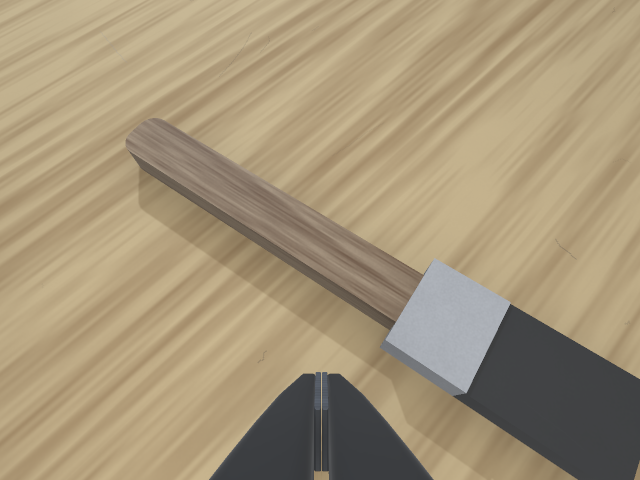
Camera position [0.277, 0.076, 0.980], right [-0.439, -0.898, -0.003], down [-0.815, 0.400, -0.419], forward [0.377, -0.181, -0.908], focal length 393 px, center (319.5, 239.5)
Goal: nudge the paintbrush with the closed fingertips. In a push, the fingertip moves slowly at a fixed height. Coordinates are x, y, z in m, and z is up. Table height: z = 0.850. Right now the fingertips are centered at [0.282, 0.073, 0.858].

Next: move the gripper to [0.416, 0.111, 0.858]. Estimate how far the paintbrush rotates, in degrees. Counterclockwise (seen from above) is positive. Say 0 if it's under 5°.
0

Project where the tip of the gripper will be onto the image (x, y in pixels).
[87, 119]

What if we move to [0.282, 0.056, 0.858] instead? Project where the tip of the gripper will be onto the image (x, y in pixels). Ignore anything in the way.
[371, 371]

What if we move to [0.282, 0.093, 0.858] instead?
[256, 432]

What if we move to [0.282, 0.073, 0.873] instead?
[321, 394]
